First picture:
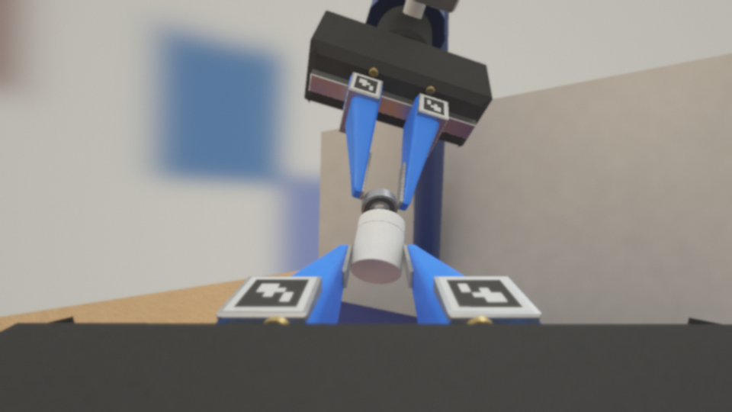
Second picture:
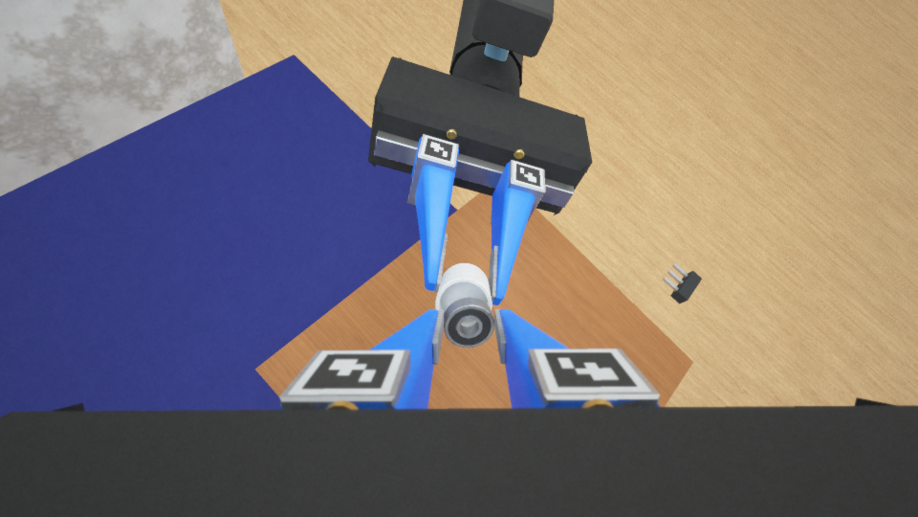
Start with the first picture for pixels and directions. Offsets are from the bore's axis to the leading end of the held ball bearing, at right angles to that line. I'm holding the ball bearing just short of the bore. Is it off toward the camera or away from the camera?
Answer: It's off away from the camera.
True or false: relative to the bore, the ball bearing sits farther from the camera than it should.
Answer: True
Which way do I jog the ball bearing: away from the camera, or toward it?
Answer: toward
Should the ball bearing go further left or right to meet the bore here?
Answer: right
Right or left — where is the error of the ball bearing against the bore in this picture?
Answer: Left
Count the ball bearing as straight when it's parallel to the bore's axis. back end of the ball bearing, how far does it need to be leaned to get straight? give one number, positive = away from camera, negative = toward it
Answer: -11.2°
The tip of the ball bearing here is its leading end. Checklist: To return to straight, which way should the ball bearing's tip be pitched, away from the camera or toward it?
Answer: The tip should be pitched 11.2° away from the camera.
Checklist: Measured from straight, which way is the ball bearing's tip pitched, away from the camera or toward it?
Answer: The tip is pitched 11.2° toward the camera.
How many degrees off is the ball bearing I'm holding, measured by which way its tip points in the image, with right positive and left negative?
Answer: 8.2°
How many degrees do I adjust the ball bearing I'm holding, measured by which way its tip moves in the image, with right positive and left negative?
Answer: -8.2°
